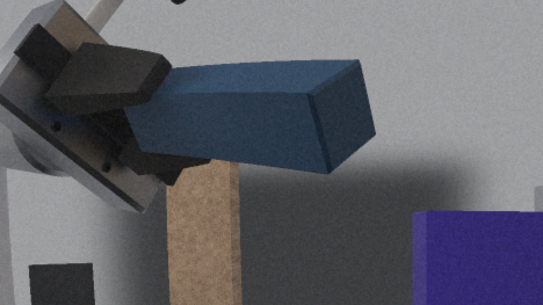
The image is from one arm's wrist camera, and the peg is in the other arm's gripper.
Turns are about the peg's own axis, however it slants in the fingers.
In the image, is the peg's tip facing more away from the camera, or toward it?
Toward

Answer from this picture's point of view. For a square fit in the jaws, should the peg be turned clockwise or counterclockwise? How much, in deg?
Counterclockwise, 25.2 degrees
